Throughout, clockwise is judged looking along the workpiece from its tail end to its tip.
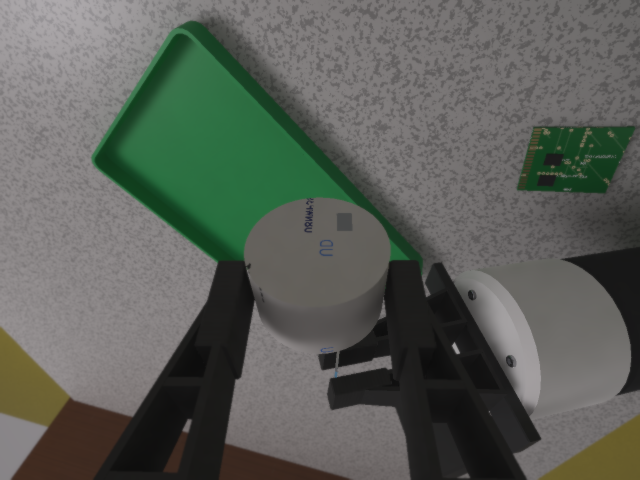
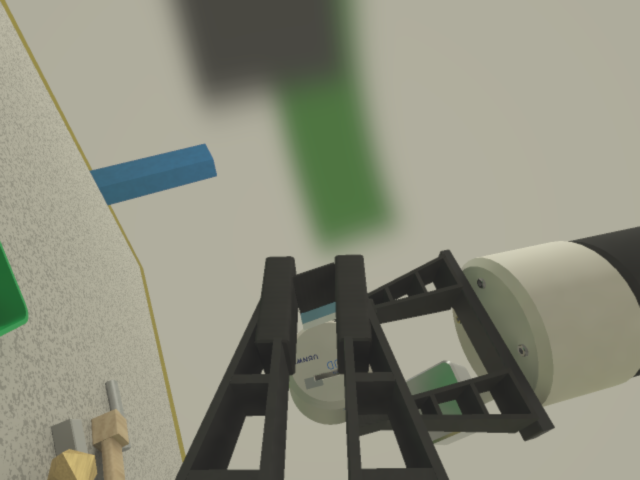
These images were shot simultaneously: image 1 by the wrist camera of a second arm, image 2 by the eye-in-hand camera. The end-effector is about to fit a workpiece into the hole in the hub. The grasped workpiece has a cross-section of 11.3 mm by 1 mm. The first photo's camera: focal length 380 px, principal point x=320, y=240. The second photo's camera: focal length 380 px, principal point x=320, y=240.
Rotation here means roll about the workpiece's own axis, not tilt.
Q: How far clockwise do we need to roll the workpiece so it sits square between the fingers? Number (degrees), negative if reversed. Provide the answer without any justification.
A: 20
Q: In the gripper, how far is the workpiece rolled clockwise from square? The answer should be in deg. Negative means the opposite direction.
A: -20
